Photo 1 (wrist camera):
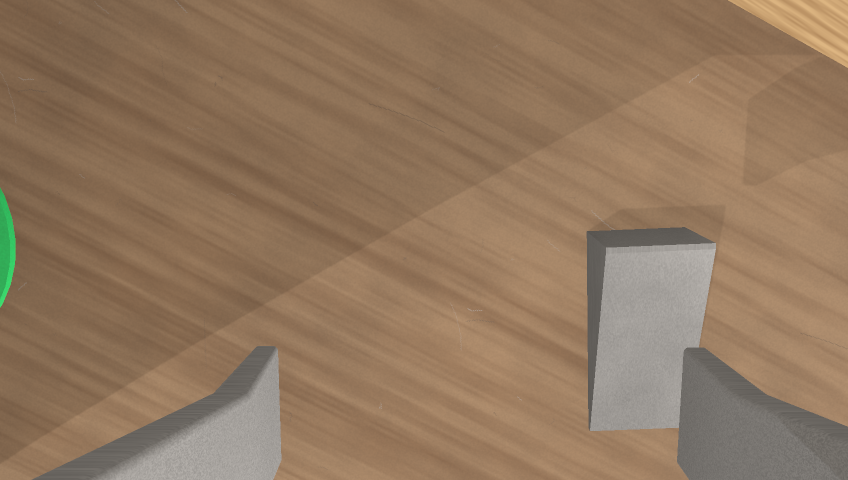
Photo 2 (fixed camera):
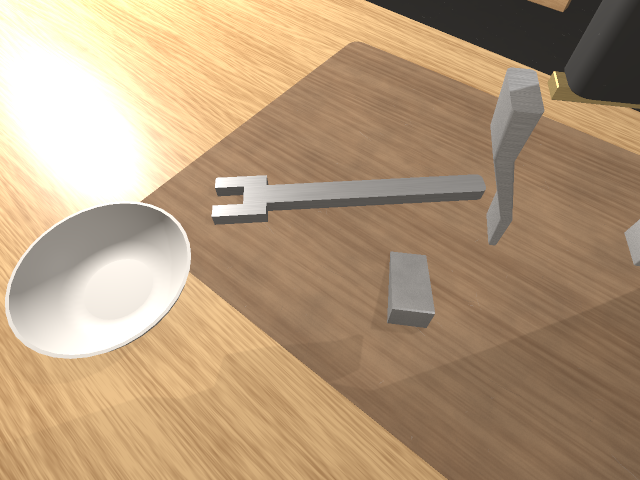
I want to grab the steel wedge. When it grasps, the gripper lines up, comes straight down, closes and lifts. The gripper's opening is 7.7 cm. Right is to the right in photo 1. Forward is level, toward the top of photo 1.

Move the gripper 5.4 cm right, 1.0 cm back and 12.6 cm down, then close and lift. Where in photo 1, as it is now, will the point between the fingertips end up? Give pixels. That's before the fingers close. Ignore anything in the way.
(612, 296)

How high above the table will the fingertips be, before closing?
1.9 cm

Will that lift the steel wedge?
Yes.

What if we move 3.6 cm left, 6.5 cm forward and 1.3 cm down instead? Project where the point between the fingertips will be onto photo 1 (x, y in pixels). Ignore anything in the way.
(293, 62)

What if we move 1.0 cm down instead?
(476, 387)

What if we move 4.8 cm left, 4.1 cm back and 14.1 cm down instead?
(326, 367)

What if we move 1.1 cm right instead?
(534, 405)

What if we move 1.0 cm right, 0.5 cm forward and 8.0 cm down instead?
(498, 285)
